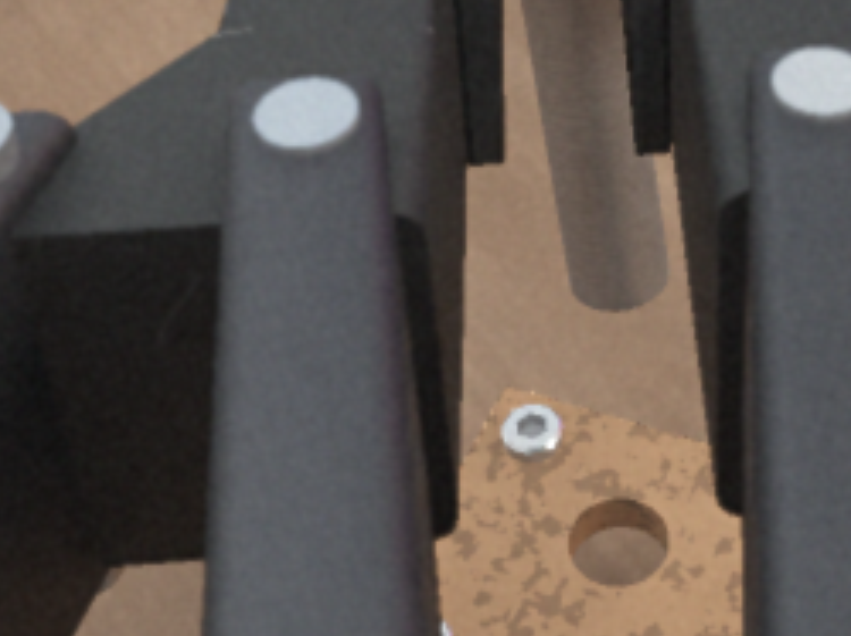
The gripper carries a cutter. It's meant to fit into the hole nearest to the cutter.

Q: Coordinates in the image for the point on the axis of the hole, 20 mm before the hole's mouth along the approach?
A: (613, 399)

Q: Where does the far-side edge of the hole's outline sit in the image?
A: (617, 498)

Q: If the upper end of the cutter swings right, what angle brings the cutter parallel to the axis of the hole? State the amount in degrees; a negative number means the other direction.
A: 5

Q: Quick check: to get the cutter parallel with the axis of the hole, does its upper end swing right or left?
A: right

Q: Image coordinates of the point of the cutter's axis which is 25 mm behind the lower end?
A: (583, 42)

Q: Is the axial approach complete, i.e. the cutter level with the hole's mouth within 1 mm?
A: no

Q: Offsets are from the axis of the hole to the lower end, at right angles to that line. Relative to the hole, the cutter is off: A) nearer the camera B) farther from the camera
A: B

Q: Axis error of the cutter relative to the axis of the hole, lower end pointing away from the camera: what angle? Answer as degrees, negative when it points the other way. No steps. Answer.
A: -5

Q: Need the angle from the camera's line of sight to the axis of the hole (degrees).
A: 36°

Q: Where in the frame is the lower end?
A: (620, 283)

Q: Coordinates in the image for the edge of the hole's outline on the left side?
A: (567, 544)

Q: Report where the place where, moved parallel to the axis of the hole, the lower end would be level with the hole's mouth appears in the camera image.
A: (628, 524)

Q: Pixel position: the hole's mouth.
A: (618, 541)

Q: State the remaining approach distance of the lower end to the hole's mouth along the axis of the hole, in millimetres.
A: 32.5 mm
